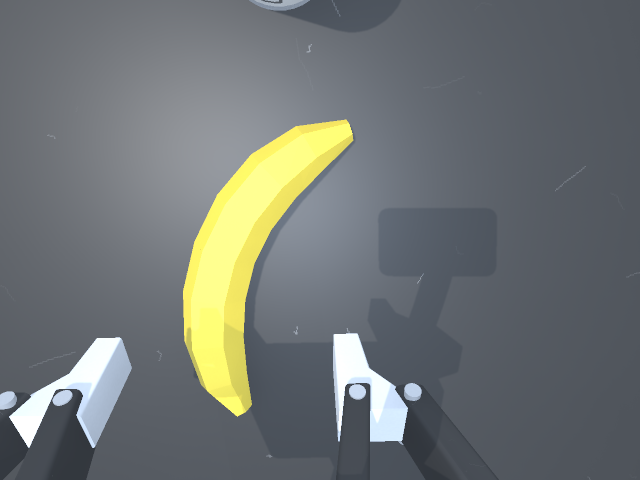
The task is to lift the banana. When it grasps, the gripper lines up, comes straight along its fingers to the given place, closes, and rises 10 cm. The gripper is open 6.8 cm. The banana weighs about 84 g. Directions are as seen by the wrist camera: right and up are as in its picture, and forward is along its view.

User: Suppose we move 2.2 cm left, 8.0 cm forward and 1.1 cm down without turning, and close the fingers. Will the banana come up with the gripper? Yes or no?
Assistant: Yes

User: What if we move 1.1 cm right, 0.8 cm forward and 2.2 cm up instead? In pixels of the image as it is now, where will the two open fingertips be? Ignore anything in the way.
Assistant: [169, 283] and [364, 280]

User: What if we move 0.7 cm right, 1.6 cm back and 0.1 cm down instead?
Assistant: [126, 372] and [359, 368]
